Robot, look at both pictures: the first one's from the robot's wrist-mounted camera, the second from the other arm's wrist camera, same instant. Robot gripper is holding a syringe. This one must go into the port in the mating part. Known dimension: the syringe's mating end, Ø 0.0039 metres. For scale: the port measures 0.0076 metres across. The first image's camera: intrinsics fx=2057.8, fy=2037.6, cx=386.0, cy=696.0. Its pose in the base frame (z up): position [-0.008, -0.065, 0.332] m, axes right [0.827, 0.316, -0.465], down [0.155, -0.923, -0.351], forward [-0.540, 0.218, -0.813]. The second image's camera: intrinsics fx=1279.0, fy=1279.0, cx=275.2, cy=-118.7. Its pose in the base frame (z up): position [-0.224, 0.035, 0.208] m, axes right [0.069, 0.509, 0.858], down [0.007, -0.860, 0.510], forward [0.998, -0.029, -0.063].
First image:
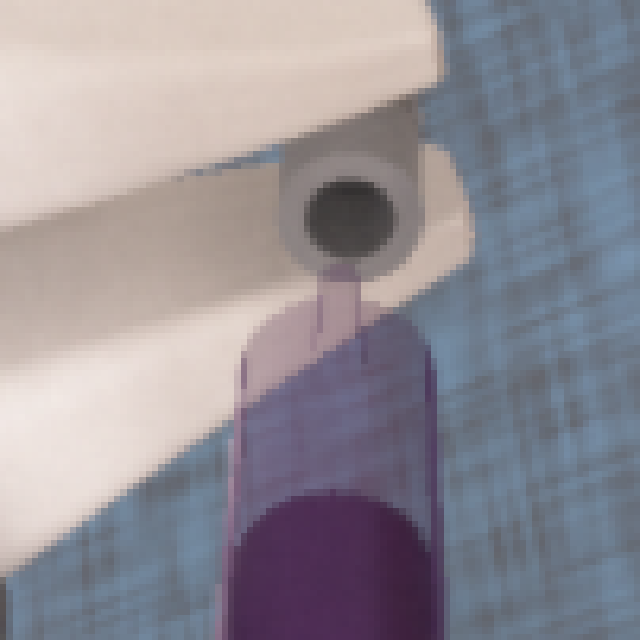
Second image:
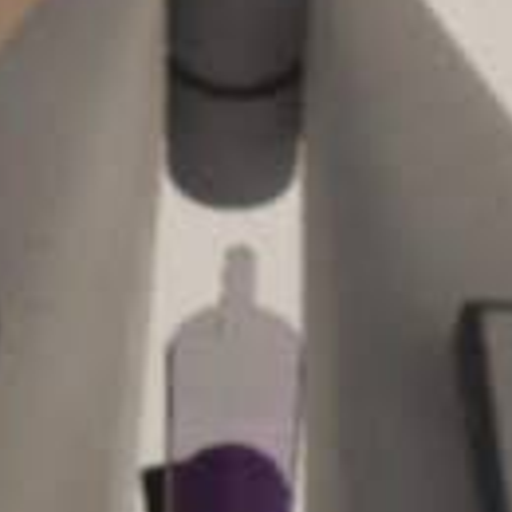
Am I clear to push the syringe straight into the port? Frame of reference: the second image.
Yes. It's lined up and straight, so guide it straight in.
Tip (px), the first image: (339, 279)
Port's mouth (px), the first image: (350, 219)
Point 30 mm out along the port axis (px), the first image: (346, 424)
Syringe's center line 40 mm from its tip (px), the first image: (332, 601)
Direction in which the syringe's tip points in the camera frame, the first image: [-0.01, -0.67, 0.74]
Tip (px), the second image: (240, 256)
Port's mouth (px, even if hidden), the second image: (232, 162)
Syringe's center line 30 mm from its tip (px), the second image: (232, 454)
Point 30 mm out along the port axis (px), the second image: (224, 379)
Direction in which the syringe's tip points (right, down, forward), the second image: [0.05, -0.86, -0.51]
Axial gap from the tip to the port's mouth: 11.5 mm
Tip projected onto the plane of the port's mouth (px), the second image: (244, 167)
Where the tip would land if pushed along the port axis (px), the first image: (341, 208)
